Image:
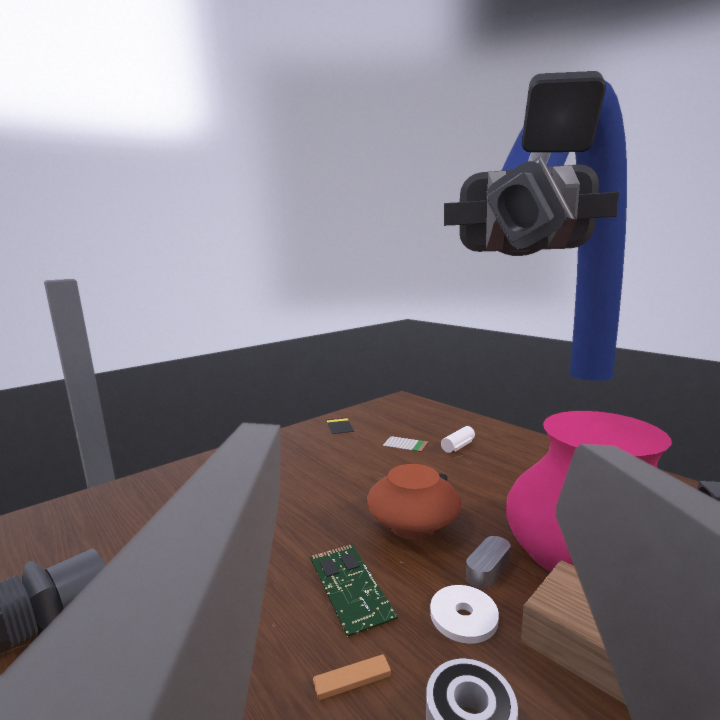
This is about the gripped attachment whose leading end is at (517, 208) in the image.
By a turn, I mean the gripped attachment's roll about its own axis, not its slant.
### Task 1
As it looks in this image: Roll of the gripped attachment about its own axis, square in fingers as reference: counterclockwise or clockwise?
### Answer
Counterclockwise

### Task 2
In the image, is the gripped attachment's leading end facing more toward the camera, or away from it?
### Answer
Toward
